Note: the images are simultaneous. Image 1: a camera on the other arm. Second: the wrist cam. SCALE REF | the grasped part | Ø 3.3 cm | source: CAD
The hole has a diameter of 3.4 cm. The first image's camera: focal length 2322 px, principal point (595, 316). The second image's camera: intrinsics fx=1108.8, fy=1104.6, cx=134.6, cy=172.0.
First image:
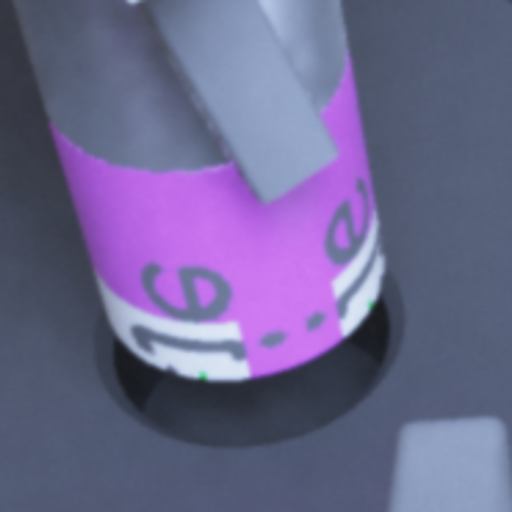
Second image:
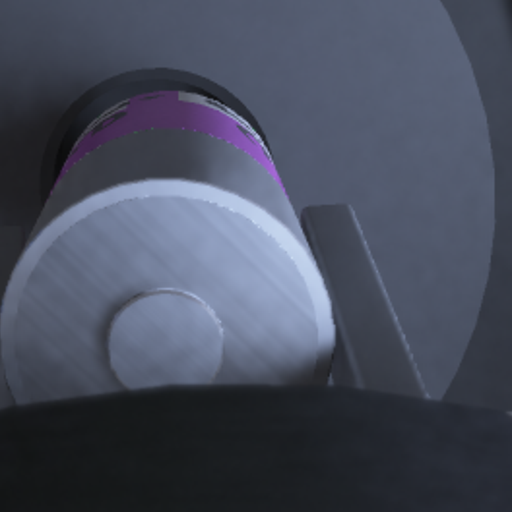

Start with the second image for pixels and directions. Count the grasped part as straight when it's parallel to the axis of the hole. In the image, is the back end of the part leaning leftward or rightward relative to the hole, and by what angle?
Leftward, 2°
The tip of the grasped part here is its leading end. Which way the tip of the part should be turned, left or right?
It should be turned to the left.
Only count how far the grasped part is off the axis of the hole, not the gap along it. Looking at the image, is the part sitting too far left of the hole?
No
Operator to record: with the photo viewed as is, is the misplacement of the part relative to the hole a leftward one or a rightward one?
Rightward
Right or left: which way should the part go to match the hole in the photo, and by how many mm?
Left, 2 mm
